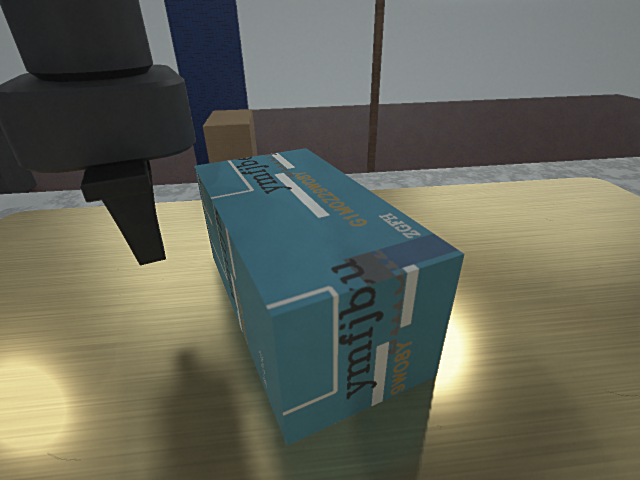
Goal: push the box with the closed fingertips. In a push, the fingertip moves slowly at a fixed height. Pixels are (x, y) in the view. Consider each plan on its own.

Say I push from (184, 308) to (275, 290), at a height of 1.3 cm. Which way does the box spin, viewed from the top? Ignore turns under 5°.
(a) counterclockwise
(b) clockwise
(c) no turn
c

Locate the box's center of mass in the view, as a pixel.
(299, 256)

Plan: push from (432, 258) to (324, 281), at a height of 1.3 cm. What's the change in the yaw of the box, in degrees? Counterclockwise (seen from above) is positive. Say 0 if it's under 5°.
0

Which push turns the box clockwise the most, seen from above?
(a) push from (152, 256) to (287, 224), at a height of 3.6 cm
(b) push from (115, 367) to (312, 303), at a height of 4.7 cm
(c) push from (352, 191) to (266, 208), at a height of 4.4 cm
(a)
